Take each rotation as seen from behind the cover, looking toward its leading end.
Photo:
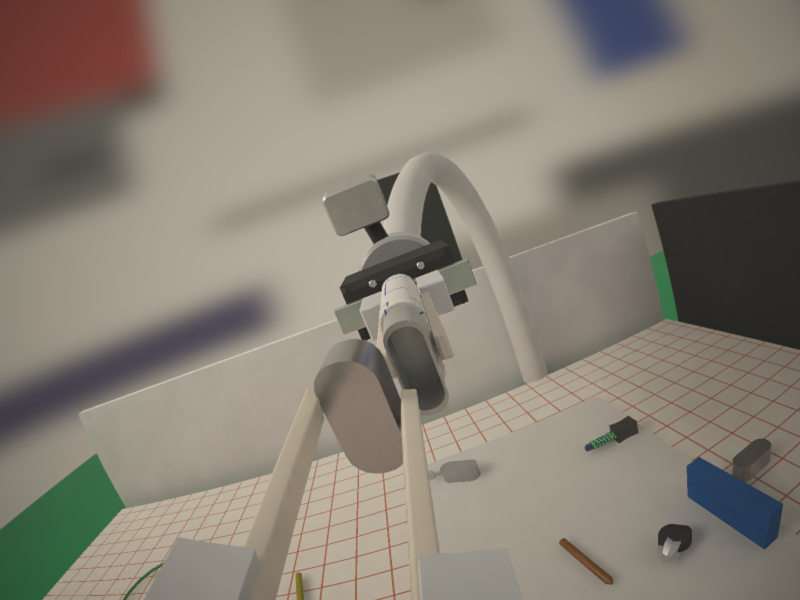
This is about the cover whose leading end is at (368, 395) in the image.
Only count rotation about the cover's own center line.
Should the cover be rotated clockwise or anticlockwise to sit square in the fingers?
clockwise

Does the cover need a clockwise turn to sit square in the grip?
yes
